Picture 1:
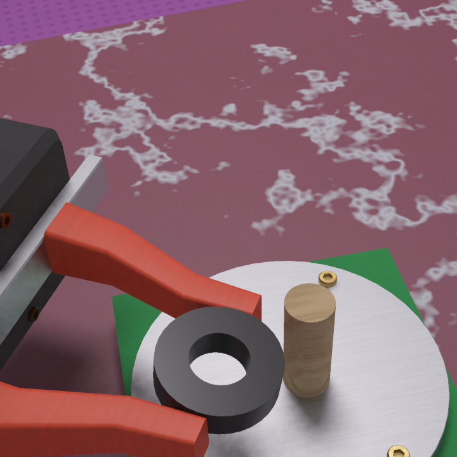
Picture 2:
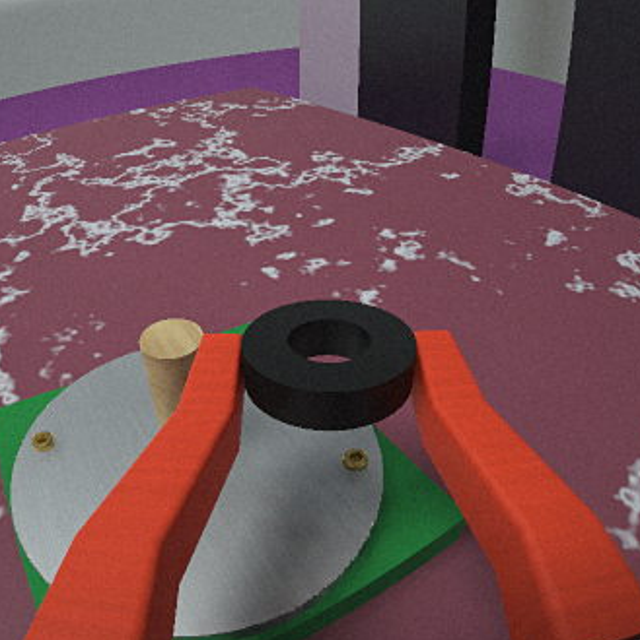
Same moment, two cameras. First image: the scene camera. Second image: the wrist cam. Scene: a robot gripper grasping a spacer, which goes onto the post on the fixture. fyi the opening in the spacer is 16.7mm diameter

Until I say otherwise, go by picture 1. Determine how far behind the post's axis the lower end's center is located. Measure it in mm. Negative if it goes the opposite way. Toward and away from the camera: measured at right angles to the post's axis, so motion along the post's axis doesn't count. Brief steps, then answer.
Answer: Picture 1: lower end at x=216, y=377, post at x=310, y=302
Picture 2: lower end at x=328, y=377, post at x=171, y=337
Let g be the gap along the axis, d the offset away from picture 1's camera, and s the offset to the right in picture 1
s ≈ -26.8 mm
In picture 1 it looks -22.0 mm out along the axis: 0.66 g + 0.75 d + 0.06 s = -22.0
In picture 2 it looks 30.1 mm across the axis (right is positive): -1.0 d - 0.04 s = 30.1
Solving: g = 2.1 mm, d = -29.0 mm
Answer: -29.0
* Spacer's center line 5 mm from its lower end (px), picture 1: x=218, y=367
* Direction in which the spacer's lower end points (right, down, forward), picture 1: [-0.09, 0.69, 0.72]
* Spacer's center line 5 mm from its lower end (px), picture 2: x=328, y=357
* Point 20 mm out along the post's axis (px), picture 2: x=159, y=266
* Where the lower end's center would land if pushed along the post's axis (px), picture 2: x=327, y=385
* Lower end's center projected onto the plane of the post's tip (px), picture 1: x=217, y=383

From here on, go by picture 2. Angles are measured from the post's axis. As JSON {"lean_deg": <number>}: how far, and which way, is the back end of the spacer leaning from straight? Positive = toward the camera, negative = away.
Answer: {"lean_deg": -8}
